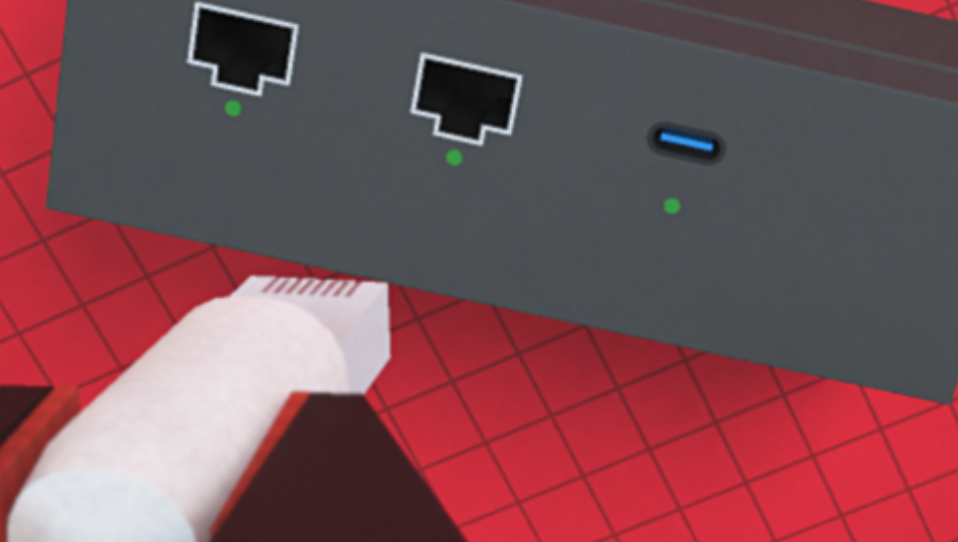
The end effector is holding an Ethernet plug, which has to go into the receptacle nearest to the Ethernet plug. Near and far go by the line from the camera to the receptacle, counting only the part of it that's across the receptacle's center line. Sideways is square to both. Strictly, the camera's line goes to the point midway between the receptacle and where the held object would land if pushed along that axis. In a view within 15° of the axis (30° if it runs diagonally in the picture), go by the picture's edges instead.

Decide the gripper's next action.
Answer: Swing the Ethernet plug's rear end 4° to the right, pivoting on its tip. Turn it 12° clockwise, as seen from its rear end. Move the Ethernet plug 1 mm to the right. Then guide it straight in.
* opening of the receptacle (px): (466, 94)
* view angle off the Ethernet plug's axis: 27°
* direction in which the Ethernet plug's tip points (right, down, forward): [0.10, -0.31, 0.95]
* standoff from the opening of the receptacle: 78 mm
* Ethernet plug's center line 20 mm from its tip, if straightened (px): (259, 417)
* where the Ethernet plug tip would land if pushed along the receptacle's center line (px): (461, 87)
